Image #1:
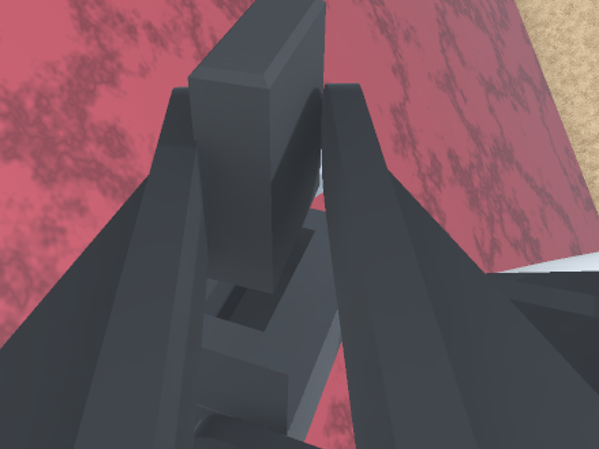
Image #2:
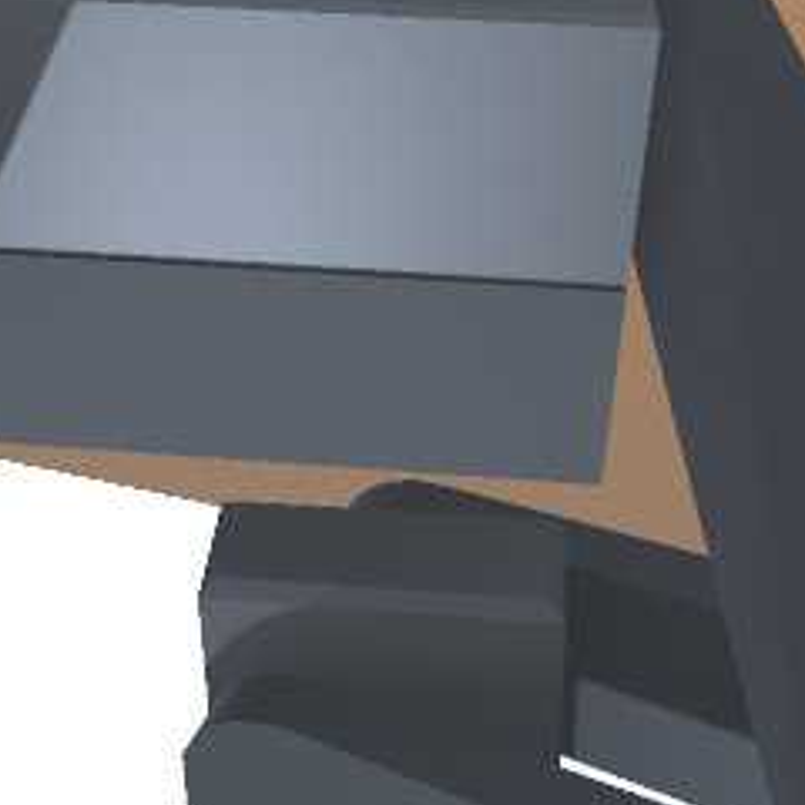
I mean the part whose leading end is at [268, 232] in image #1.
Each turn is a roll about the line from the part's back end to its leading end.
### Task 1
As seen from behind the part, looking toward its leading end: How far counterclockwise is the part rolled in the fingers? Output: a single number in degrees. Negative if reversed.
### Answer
-19.2

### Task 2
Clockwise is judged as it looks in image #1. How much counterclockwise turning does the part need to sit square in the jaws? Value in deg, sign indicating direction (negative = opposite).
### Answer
19.2
